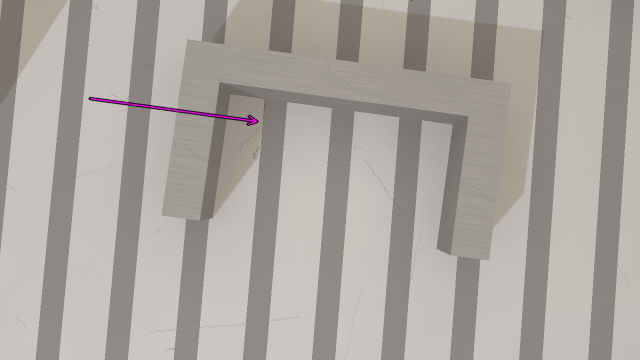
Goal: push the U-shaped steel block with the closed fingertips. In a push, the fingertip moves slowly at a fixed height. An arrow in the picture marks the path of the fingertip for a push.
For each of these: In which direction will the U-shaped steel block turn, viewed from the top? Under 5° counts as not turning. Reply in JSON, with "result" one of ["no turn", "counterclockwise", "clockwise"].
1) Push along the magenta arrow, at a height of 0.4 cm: {"result": "no turn"}
